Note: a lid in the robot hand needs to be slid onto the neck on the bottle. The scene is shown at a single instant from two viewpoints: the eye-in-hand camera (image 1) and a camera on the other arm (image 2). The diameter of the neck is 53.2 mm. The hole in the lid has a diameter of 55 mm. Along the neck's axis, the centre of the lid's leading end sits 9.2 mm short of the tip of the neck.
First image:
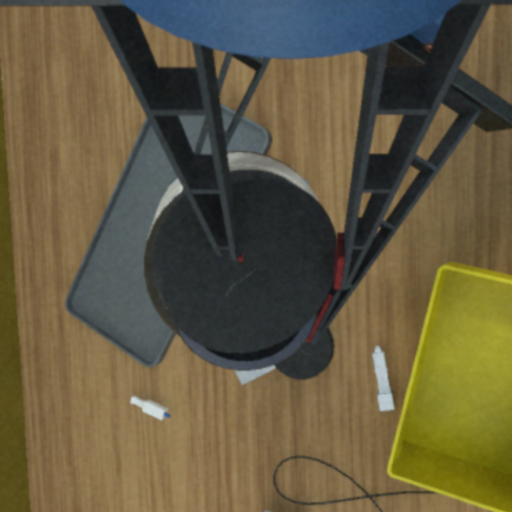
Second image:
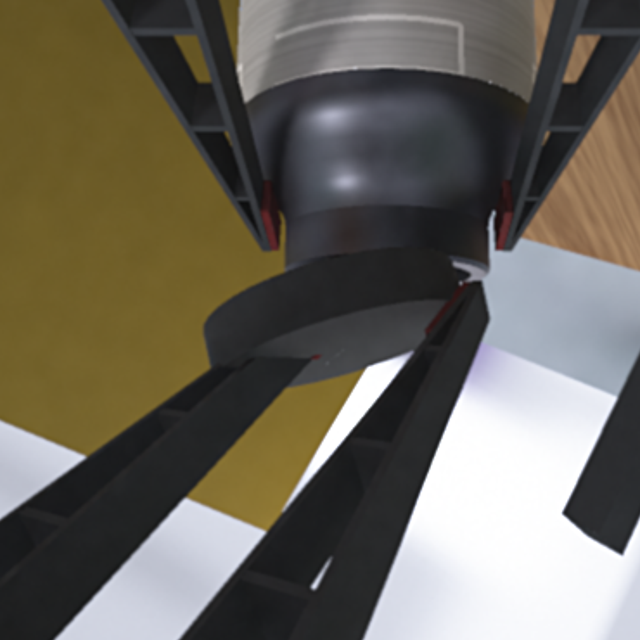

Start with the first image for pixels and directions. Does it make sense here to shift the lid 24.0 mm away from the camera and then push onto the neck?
No. Swing the lid's rear end 18° left and 2° towards the camera, pivoting on its leading end. Then make that move, and push it straight on.
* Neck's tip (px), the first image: [246, 309]
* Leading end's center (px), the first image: [242, 257]
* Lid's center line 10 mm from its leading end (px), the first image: [252, 269]
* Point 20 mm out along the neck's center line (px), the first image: [248, 337]
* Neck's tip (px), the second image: [387, 276]
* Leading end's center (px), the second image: [331, 301]
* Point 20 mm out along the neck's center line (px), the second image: [387, 354]
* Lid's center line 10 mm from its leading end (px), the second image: [342, 341]
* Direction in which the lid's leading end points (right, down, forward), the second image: [-0.28, -0.90, 0.33]
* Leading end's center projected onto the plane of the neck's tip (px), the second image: [331, 262]
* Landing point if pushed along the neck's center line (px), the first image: [241, 247]
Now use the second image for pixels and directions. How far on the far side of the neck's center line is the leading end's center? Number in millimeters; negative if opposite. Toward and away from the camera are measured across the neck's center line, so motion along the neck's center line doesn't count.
-19.7
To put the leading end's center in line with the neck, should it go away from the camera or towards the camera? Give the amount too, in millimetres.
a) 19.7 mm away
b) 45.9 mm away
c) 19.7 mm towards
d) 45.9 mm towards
a
